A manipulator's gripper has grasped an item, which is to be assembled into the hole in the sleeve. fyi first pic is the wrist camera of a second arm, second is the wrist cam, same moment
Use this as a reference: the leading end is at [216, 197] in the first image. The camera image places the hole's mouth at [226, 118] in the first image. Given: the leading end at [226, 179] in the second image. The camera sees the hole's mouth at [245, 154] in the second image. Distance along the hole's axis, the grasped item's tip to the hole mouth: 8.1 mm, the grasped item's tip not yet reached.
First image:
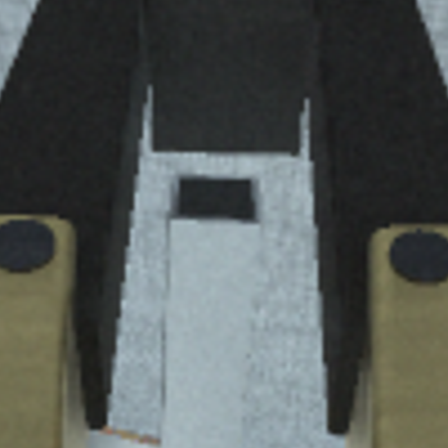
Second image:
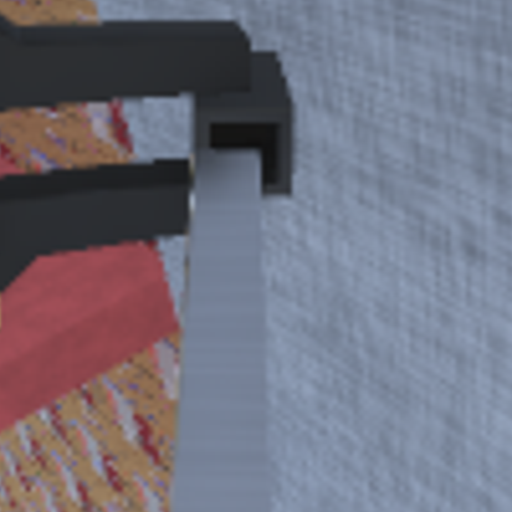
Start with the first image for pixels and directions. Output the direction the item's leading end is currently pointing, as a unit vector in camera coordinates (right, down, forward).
[0.06, -0.94, -0.35]
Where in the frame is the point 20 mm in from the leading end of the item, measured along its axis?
[206, 339]
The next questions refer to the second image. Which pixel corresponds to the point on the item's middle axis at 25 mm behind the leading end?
[224, 255]
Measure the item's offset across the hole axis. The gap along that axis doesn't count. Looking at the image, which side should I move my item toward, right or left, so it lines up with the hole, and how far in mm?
Right, 3.5 mm
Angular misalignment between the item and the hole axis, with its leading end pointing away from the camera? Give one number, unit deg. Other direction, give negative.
-2
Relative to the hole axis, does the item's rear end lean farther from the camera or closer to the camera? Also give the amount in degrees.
2° farther
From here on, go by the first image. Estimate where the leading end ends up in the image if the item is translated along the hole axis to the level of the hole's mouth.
[217, 134]
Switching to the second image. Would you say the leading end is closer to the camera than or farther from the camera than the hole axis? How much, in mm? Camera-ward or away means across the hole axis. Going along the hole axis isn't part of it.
0.4 mm farther
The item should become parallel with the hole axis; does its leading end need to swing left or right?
Left
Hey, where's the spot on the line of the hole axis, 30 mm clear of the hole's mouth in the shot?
[258, 233]
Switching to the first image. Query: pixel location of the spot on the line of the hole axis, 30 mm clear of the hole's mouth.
[220, 328]
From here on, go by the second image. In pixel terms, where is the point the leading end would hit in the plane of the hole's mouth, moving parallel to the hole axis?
[223, 160]
